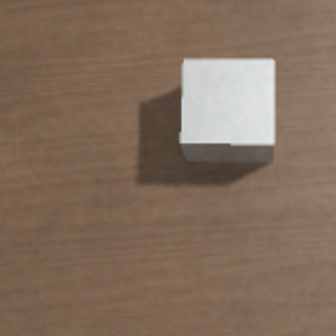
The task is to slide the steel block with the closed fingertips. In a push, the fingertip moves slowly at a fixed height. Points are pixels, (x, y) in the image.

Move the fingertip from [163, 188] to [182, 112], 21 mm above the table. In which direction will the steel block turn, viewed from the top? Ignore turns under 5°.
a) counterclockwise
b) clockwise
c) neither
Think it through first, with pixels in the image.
In the image, it goes mostly up.
The center of mass is at [229, 112].
The push's line passes left of the center of mass.
Pushing up, left of the center of mass, turns it clockwise.
Answer: b
